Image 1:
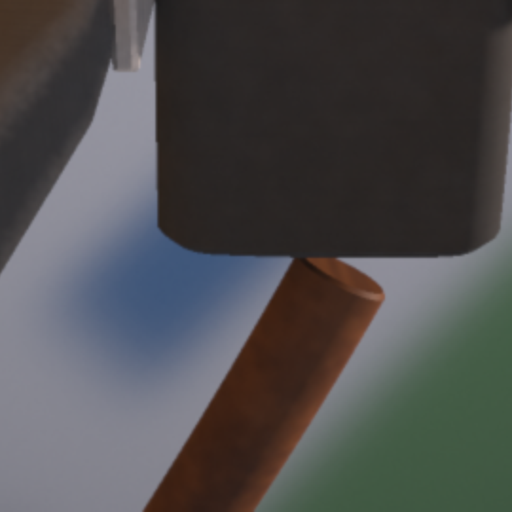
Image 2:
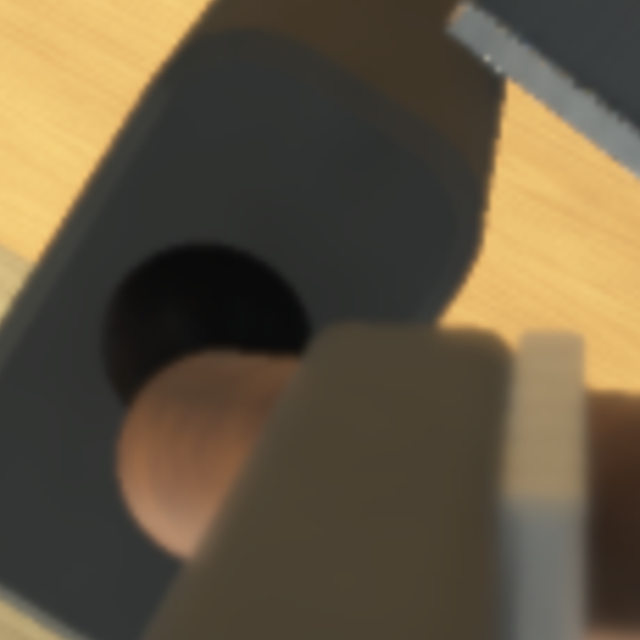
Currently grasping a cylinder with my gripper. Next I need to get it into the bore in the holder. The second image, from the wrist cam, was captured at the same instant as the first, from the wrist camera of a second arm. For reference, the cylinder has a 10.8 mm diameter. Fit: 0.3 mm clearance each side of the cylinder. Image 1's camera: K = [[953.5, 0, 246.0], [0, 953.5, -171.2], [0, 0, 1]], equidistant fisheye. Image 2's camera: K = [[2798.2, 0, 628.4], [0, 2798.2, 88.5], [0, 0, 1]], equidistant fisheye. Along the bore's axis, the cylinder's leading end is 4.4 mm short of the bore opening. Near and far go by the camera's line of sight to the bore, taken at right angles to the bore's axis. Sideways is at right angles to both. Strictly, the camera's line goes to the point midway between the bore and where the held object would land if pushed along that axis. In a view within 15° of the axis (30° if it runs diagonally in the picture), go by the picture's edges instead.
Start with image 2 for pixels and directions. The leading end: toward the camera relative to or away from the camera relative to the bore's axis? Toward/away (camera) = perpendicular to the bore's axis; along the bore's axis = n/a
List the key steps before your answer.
Image 2: leading end at x=216, y=457, bore at x=206, y=346
Image 1: leading end at x=343, y=271, bore at x=313, y=221
Let g be the gap along the axis, d the offset away from image 2's camera, and s the offset to the right in image 2
s ≈ 2.7 mm
In image 2 it looks 5.0 mm out along the axis: 0.32 g + 0.95 d - 0.03 s = 5.0
In image 1 it looks 5.4 mm out along the axis: 0.89 g + 0.07 d + 0.45 s = 5.4
Solving: g = 4.4 mm, d = 3.9 mm
Answer: away
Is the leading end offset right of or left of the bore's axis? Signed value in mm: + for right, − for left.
+2.7
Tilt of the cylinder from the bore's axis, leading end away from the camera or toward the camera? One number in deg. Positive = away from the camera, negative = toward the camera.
+25
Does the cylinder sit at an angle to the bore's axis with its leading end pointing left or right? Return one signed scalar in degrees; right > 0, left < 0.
-17
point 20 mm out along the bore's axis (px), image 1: x=307, y=368
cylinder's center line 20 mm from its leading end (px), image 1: x=256, y=419
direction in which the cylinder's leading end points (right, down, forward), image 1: [0.46, -0.87, 0.15]
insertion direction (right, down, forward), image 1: [0.01, -1.00, -0.06]
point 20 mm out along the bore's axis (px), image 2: x=148, y=474
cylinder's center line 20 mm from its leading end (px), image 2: x=354, y=486
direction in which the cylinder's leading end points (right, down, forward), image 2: [-0.44, 0.06, 0.89]
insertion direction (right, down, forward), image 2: [-0.01, -0.21, 0.98]
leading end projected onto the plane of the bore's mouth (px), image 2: x=227, y=429
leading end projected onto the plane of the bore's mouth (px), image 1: x=344, y=235
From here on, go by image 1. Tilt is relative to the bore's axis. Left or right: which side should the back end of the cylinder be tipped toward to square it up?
Right
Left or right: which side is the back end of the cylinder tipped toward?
Left
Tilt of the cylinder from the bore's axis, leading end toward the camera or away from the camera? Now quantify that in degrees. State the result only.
16° away
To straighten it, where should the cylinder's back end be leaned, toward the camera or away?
It should be leaned away from the camera.
